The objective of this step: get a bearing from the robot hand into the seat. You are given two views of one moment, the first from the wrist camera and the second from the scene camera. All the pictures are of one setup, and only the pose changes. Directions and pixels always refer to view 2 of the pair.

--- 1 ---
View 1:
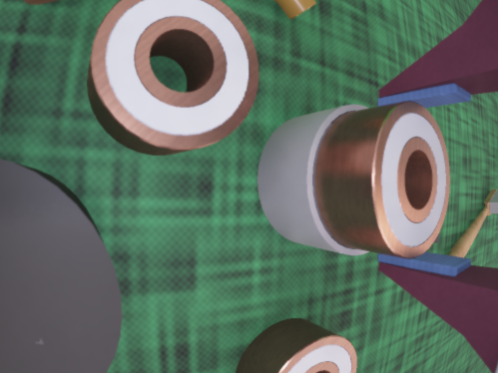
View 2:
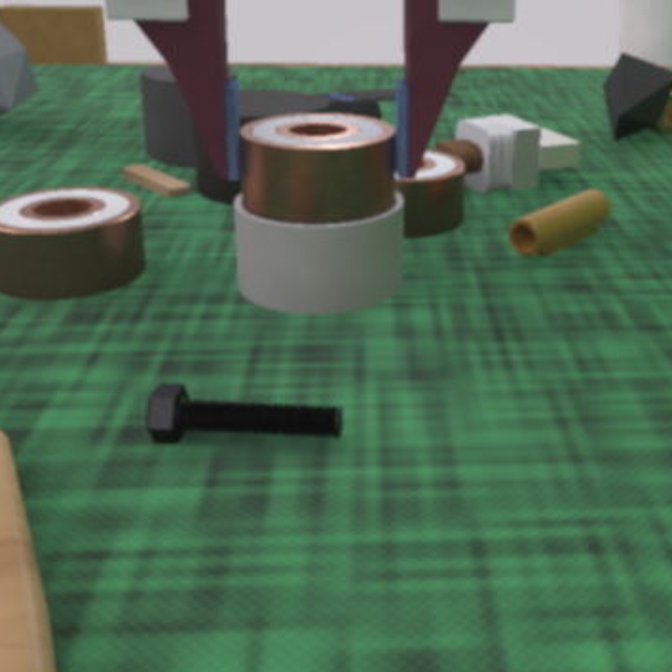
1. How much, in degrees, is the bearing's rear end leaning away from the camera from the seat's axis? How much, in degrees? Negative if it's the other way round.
0

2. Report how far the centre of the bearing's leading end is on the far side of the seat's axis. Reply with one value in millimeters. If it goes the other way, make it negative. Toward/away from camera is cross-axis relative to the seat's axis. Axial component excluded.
0

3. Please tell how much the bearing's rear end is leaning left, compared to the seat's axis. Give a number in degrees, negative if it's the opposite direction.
0

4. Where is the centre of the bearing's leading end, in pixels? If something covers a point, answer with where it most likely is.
(319, 198)

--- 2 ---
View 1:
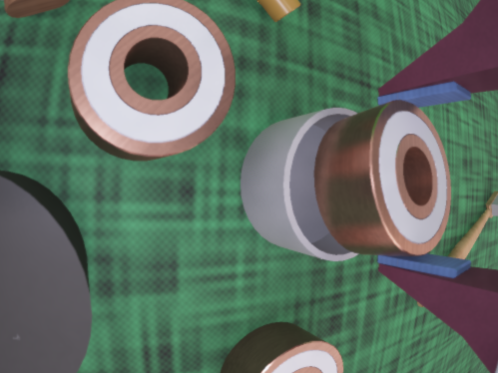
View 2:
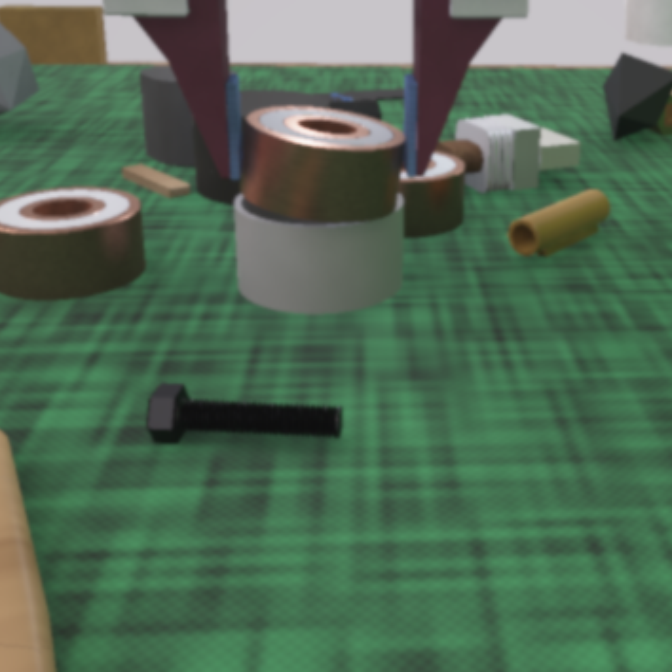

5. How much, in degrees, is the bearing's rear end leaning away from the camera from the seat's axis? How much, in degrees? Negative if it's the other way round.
-1

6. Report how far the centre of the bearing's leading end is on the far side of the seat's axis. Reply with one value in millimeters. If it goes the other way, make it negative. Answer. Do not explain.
-5

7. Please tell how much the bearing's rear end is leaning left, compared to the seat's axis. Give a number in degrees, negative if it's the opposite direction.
-7

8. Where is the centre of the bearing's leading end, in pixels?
(319, 195)

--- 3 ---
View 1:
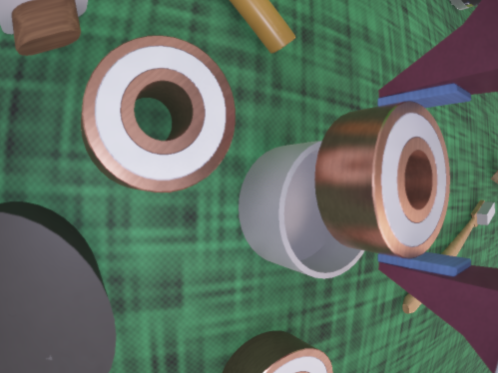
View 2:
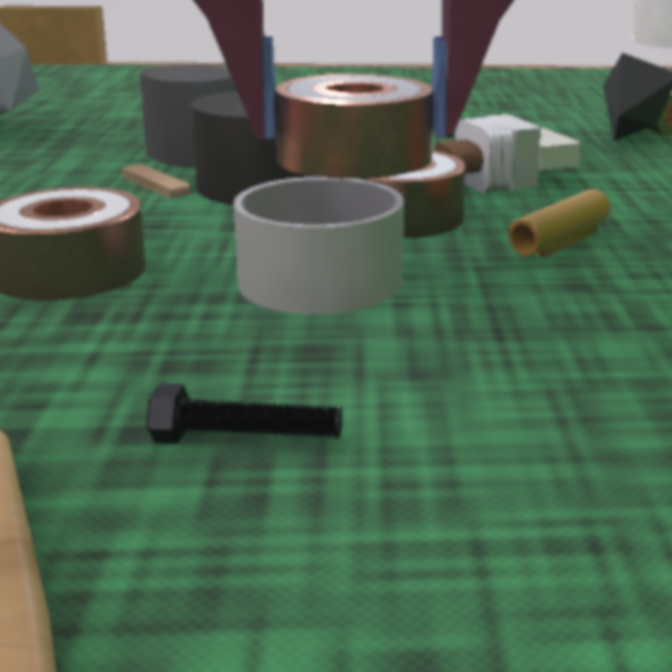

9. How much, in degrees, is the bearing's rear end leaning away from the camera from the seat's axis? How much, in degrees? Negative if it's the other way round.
0

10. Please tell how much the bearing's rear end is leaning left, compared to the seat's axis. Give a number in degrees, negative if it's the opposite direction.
0

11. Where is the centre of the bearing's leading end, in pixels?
(355, 158)

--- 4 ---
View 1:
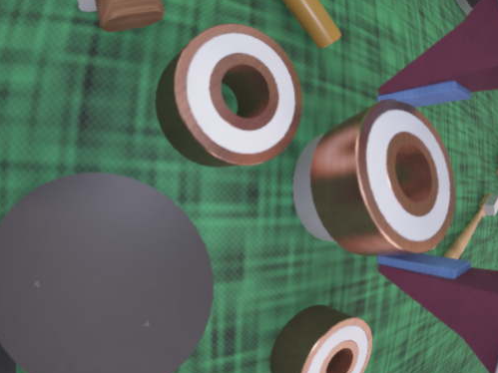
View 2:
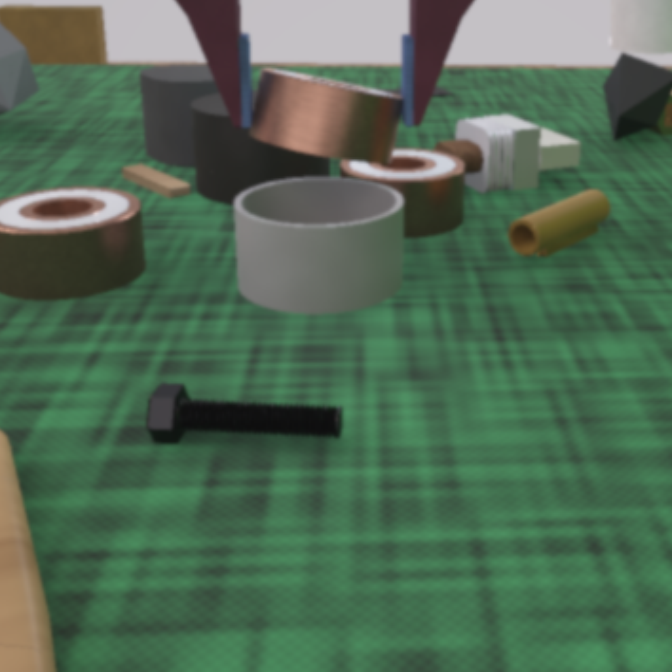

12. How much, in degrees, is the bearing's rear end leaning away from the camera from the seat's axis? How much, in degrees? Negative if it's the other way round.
8

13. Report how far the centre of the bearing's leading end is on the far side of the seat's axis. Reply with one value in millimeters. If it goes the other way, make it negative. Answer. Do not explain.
19

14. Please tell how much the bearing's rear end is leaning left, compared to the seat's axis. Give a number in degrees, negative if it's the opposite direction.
-12

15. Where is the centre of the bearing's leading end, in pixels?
(321, 147)

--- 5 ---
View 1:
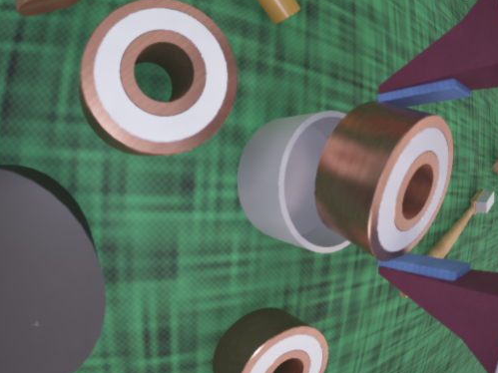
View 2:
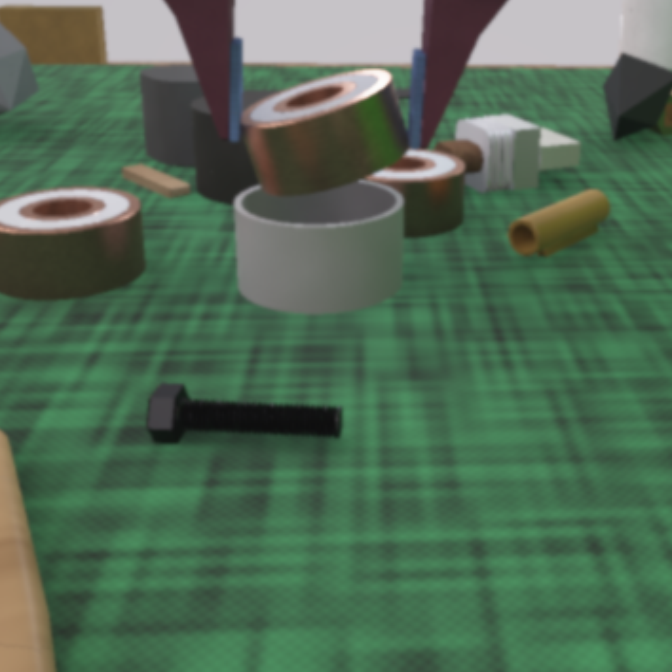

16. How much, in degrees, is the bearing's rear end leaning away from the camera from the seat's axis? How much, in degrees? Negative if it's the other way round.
-2

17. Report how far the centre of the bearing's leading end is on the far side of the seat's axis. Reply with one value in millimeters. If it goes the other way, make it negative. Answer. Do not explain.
-1

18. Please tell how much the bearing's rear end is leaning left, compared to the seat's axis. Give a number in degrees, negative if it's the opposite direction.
16

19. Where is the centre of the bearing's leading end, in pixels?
(335, 163)

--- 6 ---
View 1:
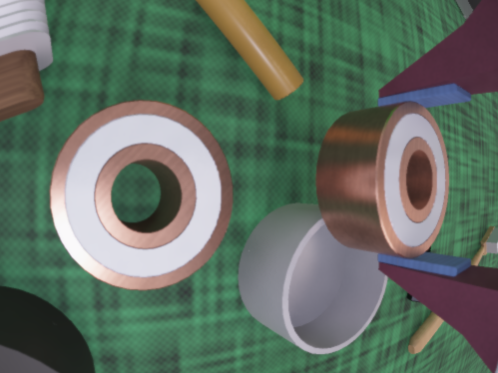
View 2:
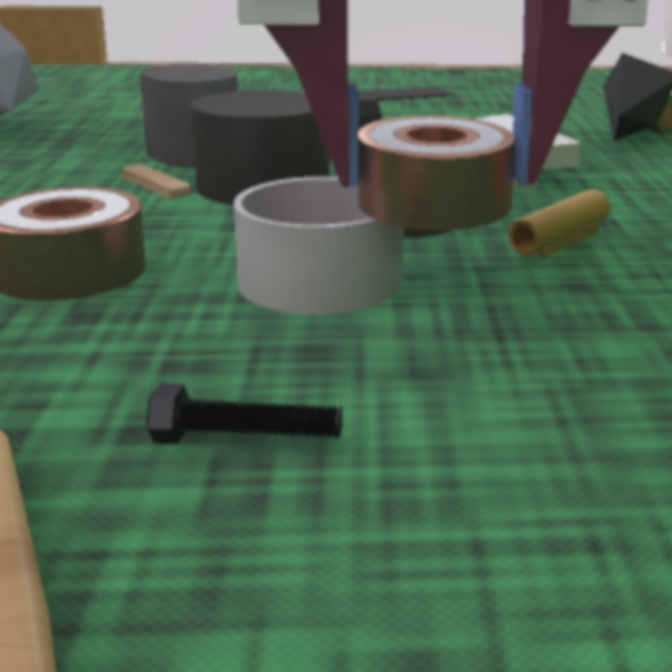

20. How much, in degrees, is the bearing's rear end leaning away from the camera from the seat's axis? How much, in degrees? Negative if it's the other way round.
-2

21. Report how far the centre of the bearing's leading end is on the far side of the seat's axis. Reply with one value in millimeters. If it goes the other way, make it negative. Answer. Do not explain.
-5

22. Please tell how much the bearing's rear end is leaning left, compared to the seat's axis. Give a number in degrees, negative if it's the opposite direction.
0

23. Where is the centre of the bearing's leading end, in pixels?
(435, 202)
